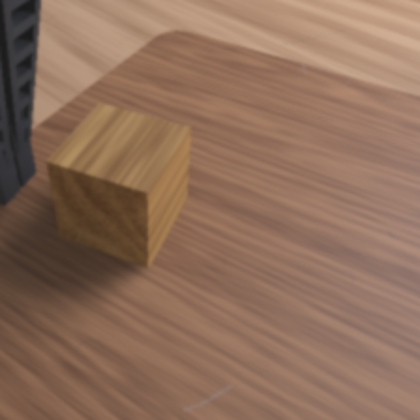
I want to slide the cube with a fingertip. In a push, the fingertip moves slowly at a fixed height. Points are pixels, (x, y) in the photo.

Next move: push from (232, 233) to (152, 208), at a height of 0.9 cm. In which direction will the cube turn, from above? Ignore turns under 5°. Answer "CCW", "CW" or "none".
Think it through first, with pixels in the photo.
In the photo, it goes mostly left.
The center of mass is at (123, 182). Projected to the push's height, it's at (123, 199).
The push's line passes through the center of mass.
Pushing left, through the center of mass, slides it with almost no turn.
Answer: none
